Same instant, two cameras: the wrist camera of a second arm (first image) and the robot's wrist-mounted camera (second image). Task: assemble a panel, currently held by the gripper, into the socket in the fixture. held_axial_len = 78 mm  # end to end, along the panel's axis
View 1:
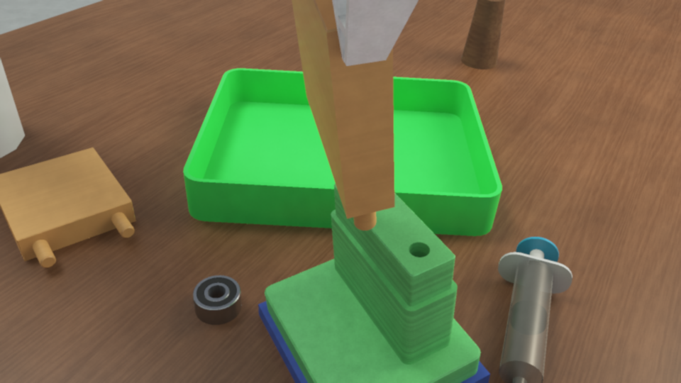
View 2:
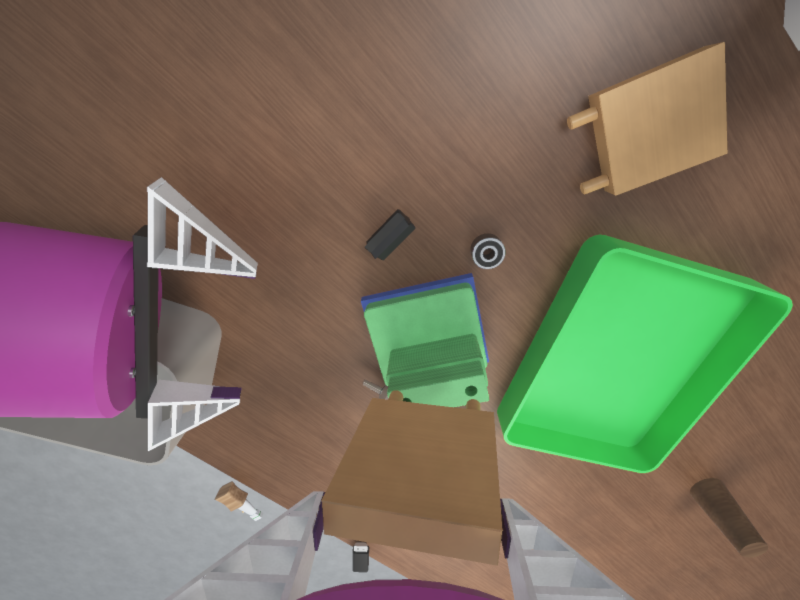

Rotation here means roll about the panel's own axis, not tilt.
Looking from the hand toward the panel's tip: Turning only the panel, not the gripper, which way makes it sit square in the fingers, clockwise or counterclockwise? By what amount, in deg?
0°

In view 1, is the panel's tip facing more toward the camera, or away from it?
Away

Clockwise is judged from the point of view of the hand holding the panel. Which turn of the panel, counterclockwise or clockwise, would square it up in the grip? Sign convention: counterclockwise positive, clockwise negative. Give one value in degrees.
0

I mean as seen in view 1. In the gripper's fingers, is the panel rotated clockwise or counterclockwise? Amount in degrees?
0°
